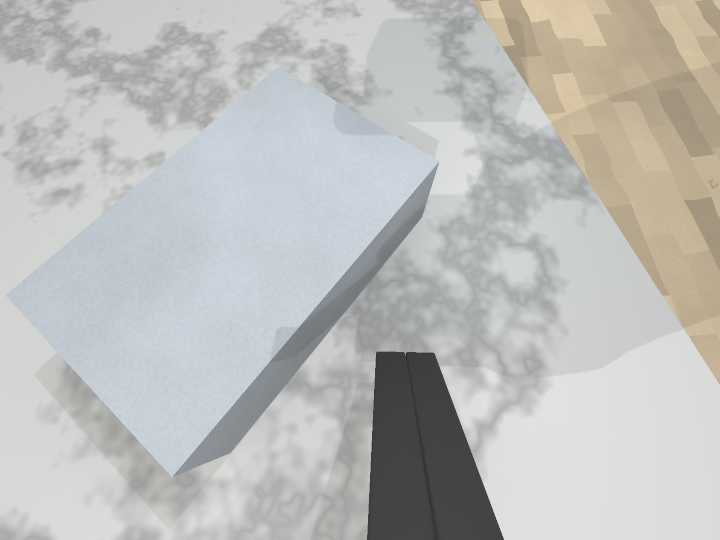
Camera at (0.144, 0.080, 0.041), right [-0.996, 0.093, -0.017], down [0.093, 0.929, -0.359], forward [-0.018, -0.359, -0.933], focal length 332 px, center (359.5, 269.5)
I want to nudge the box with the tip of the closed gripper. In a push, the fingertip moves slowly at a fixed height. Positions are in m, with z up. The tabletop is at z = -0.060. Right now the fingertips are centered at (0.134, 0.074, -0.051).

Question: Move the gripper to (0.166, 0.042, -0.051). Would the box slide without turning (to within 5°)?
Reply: Yes.
